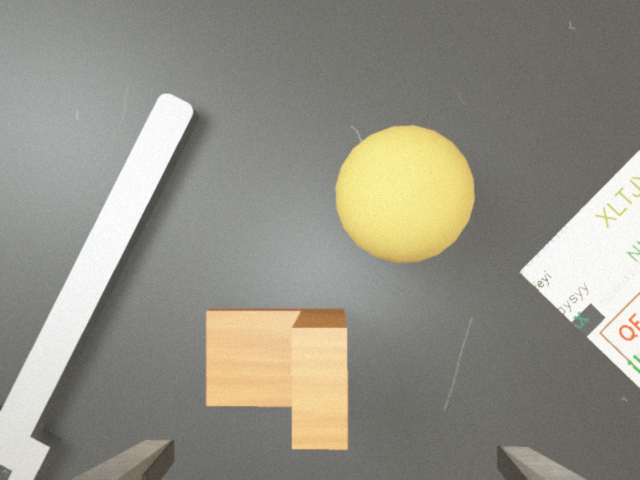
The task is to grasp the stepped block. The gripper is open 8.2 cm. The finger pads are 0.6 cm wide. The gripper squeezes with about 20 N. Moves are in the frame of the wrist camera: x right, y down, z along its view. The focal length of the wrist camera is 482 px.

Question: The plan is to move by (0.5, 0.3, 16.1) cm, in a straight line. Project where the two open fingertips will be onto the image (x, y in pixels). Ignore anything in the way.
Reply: (265, 336) and (404, 338)

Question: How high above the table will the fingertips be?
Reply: -0.4 cm

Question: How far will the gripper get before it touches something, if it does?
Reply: About 14.6 cm

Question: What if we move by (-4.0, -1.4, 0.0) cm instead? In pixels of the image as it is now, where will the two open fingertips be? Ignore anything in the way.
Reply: (17, 396) and (336, 400)

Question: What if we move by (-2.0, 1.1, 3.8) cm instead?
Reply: (149, 433) and (395, 437)

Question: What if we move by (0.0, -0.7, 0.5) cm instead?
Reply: (178, 418) and (489, 423)
